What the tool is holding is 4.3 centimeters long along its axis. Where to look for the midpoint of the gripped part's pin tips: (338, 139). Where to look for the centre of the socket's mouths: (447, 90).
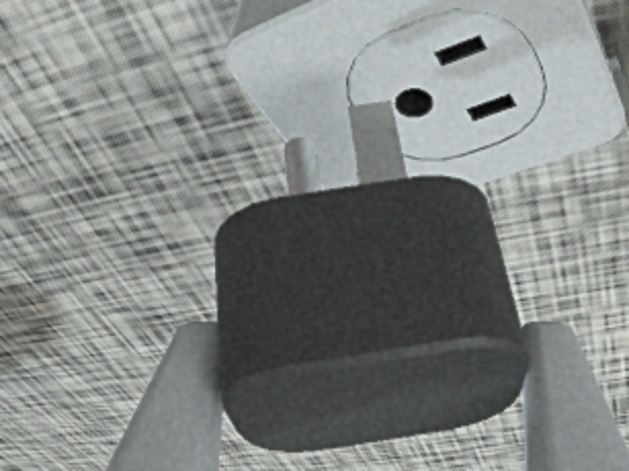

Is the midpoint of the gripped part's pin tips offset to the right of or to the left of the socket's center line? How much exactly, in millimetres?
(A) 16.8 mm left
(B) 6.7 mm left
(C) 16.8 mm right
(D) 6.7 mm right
A
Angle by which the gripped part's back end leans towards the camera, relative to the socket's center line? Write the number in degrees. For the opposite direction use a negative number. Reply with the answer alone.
-7
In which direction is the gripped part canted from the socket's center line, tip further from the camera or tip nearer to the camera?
nearer
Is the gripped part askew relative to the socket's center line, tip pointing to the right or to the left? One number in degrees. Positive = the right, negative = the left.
-9
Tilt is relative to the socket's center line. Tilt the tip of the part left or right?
Right
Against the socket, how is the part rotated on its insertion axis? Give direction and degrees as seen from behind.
Clockwise 23°
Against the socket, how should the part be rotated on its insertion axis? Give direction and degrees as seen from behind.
Anticlockwise 23°
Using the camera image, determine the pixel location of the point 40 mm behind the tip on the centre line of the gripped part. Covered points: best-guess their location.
(376, 382)
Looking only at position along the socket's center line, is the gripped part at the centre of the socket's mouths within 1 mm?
no
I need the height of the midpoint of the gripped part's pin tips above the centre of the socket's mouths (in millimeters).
12.1 mm
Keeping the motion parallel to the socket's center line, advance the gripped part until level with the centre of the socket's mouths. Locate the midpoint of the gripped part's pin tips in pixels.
(342, 89)
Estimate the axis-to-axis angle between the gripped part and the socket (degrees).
11°
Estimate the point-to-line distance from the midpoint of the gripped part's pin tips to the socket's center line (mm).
16.8 mm
